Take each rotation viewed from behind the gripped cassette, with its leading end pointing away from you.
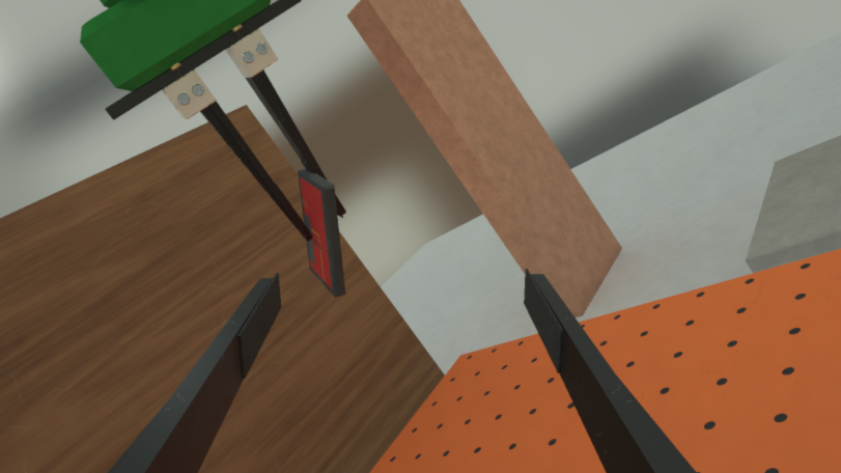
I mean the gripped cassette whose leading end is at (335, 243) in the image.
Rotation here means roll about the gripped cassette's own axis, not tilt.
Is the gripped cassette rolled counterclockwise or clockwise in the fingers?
counterclockwise

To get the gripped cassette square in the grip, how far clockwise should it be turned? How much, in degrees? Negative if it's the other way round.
26
